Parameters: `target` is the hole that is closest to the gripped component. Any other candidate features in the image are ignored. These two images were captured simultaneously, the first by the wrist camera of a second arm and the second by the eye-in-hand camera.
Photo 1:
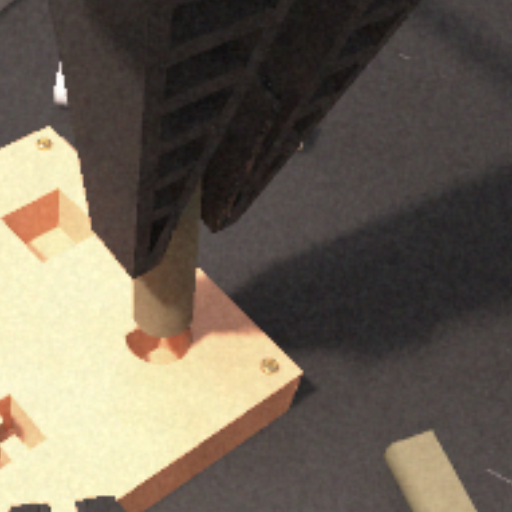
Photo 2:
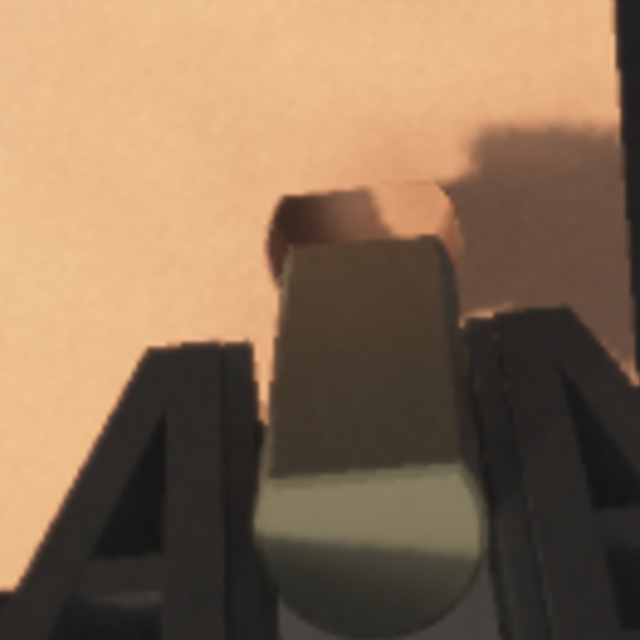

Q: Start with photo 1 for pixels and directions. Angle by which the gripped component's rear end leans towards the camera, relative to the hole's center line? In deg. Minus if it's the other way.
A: -2
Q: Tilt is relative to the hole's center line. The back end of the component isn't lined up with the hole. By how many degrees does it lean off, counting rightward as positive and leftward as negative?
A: -5°
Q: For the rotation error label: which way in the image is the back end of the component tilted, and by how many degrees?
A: Left, 5°
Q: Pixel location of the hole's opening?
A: x=158, y=336
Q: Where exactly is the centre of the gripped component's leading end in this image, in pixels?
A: x=163, y=315
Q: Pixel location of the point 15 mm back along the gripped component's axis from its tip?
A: x=164, y=268
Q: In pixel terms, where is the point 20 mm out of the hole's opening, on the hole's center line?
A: x=167, y=279
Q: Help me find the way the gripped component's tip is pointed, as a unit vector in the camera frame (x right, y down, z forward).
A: [0.03, 0.55, 0.83]
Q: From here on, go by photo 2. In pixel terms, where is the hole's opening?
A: x=364, y=246
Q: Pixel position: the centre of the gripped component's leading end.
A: x=368, y=287
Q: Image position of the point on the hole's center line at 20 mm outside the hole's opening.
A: x=375, y=341
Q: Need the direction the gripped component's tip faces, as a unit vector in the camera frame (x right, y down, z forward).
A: [-0.04, -0.20, 0.98]
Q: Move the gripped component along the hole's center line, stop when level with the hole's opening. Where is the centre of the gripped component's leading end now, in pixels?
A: x=364, y=251
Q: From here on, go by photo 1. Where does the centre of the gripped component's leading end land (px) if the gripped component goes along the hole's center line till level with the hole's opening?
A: x=159, y=337
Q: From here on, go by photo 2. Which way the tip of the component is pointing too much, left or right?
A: It points too much to the right.
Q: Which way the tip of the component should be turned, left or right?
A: It should be turned to the left.
